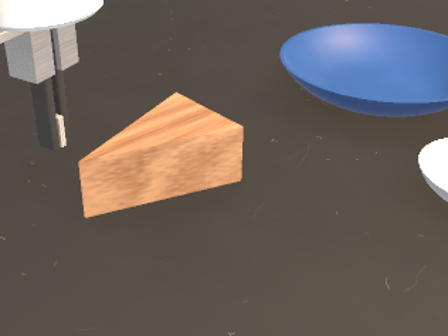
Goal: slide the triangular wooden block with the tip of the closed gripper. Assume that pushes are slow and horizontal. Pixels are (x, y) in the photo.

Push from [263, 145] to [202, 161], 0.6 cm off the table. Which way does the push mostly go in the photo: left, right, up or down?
left

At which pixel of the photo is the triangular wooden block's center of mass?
[169, 152]

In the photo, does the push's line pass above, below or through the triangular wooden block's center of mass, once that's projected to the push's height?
Through it

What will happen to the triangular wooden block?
It slides along with almost no turn.
